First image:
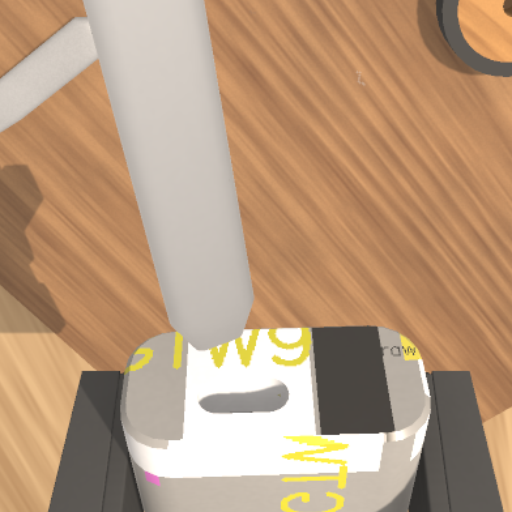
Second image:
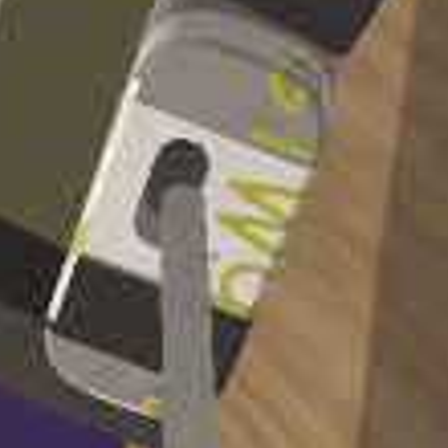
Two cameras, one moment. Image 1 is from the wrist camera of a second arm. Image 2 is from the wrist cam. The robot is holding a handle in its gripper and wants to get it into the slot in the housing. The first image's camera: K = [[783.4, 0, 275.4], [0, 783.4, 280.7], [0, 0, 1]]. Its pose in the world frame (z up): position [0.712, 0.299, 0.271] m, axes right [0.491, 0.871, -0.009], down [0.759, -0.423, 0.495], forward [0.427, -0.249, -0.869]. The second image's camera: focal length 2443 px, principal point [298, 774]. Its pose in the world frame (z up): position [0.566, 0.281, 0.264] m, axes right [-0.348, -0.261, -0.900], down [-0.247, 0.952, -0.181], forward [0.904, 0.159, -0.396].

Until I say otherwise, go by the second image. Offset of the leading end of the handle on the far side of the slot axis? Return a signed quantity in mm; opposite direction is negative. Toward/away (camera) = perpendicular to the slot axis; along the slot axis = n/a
-2
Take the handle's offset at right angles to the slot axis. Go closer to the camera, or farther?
Farther.
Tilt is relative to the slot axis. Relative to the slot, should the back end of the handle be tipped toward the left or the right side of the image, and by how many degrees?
Toward the left side, 6 degrees
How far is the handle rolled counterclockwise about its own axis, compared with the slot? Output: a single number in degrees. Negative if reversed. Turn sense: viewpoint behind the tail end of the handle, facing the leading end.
21
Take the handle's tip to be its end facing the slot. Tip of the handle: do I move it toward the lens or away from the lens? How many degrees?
Toward the lens, 5°
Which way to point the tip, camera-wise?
Toward the camera.
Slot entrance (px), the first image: [243, 395]
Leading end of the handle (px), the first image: [218, 338]
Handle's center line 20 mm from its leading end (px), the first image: [180, 166]
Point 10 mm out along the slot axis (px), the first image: [239, 332]
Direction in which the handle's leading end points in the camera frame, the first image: [0.11, 0.76, 0.64]
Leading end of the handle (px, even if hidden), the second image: [184, 219]
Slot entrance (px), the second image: [171, 194]
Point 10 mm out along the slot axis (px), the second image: [156, 250]
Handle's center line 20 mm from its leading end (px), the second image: [186, 327]
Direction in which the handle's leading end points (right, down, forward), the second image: [-0.05, -0.56, 0.83]
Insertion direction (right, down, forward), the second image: [0.07, -0.61, 0.79]
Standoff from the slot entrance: 8 mm
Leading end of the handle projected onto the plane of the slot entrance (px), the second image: [195, 176]
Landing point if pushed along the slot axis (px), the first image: [222, 387]
